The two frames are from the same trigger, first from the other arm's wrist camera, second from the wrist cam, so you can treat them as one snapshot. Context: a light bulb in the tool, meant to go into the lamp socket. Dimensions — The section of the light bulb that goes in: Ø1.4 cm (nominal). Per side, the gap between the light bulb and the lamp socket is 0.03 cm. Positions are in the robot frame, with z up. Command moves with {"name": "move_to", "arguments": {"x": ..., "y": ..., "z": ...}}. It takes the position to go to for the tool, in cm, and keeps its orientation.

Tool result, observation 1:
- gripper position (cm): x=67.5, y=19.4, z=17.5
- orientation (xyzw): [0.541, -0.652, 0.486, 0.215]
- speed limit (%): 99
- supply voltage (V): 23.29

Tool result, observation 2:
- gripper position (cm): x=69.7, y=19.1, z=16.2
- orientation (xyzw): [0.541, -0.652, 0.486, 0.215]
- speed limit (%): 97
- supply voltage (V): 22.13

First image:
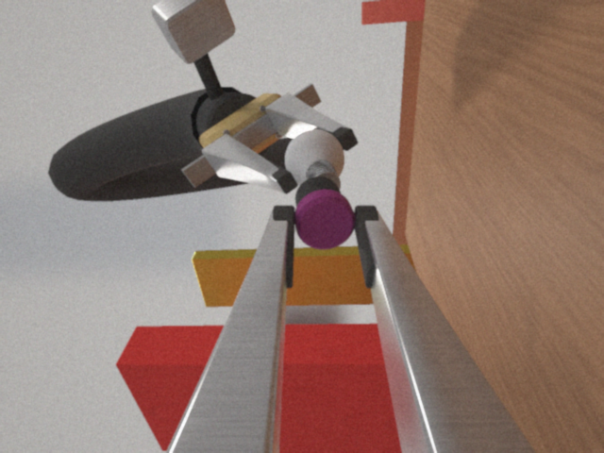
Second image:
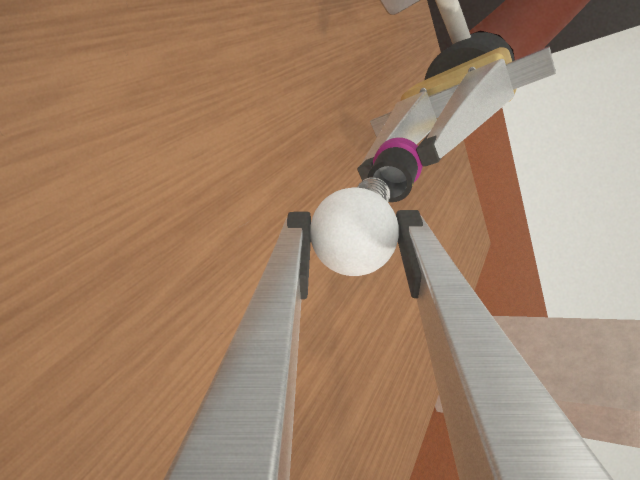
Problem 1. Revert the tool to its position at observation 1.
{"name": "move_to", "arguments": {"x": 67.5, "y": 19.4, "z": 17.5}}
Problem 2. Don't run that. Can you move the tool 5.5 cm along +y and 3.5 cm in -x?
{"name": "move_to", "arguments": {"x": 66.2, "y": 24.6, "z": 16.2}}
